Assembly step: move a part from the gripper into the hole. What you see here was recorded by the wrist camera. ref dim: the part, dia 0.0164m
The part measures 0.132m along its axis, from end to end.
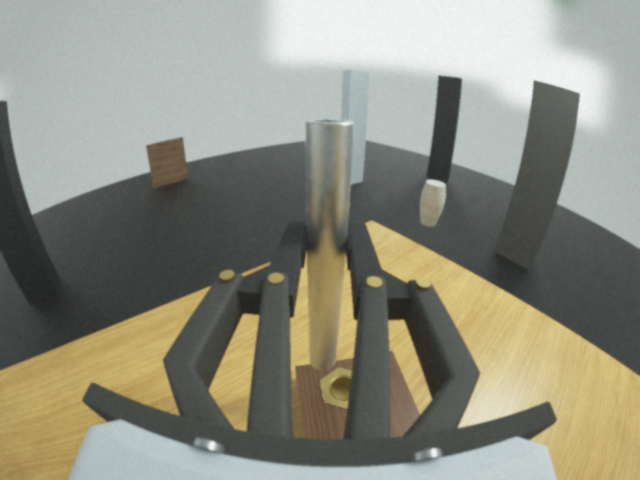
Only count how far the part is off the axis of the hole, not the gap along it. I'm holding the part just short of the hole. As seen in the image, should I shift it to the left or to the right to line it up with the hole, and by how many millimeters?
To the right, 16.2 mm
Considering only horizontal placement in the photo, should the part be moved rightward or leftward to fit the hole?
It should be moved rightward.
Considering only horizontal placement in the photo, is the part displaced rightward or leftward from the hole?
It's displaced leftward.
